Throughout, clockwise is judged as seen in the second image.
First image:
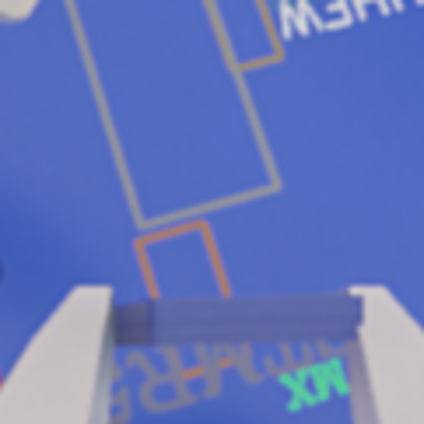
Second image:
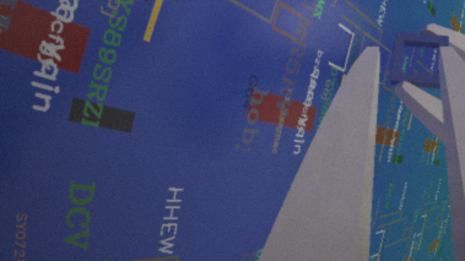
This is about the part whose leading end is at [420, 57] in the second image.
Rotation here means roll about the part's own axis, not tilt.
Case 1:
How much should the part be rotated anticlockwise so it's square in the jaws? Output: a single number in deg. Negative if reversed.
-15
